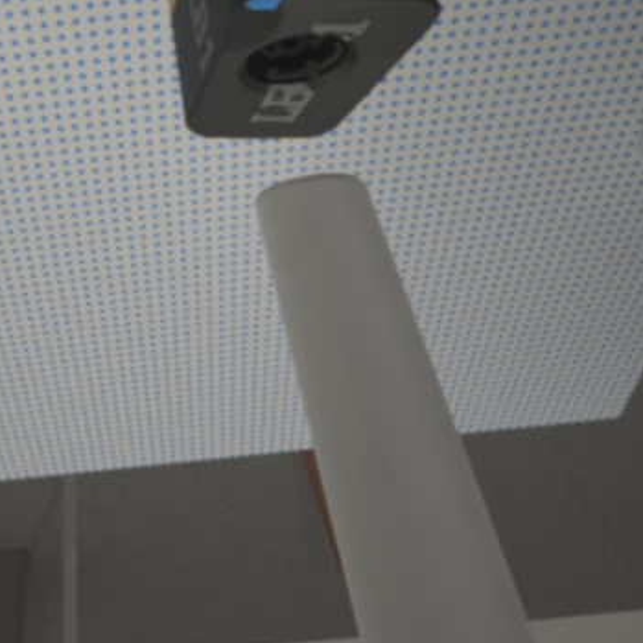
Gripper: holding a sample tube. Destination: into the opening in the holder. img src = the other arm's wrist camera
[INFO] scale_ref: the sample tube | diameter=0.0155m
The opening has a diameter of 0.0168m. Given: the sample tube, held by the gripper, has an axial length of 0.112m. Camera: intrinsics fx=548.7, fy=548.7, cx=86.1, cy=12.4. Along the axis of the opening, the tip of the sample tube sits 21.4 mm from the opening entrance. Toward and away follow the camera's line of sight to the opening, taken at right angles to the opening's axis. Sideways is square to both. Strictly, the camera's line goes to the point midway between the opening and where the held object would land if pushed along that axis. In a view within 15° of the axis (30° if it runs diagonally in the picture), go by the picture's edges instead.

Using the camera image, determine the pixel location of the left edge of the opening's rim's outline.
[247, 78]

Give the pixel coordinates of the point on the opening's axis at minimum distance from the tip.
[333, 192]

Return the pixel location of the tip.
[306, 189]

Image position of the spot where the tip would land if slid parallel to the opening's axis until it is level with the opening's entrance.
[273, 63]

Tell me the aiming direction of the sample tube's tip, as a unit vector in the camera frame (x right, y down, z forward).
[-0.07, -0.81, 0.58]

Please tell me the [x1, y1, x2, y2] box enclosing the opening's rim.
[246, 39, 349, 91]

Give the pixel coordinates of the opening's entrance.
[296, 67]

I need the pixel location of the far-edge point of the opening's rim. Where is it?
[302, 89]

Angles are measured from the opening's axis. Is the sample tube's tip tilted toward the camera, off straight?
Yes.

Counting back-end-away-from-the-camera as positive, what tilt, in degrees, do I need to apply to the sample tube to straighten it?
-3 degrees

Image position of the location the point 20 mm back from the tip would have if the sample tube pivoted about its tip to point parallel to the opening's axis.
[350, 352]

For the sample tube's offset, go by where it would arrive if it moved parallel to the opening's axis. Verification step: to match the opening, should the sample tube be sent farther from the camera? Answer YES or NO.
YES

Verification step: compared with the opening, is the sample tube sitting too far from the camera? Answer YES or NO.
NO
